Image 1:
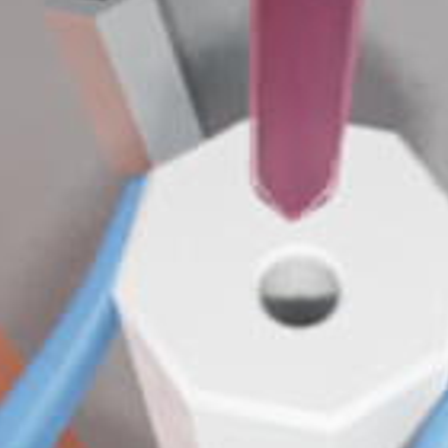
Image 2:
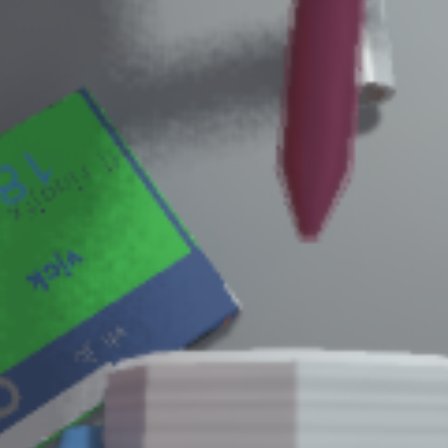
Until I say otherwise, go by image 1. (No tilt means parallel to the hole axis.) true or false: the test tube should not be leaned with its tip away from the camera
true
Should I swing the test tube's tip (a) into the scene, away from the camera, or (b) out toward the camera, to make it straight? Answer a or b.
b
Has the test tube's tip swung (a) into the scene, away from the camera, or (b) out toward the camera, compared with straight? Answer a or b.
a
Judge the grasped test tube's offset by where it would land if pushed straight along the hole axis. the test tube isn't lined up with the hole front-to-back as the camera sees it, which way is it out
back, away from the camera
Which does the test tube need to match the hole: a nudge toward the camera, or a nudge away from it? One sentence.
It needs a nudge toward the camera.
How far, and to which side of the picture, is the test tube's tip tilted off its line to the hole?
3° to the left
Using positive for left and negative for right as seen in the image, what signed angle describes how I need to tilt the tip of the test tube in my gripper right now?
-3°
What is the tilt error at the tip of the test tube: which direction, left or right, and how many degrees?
Left, 3°
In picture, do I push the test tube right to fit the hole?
Yes
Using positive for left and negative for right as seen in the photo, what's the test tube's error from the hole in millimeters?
+1 mm
